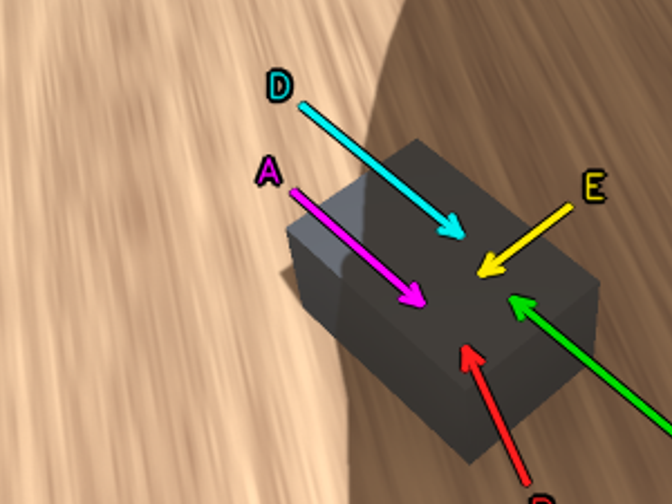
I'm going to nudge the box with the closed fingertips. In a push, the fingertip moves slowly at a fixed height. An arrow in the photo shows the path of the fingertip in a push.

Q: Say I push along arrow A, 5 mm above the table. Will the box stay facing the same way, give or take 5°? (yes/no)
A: yes
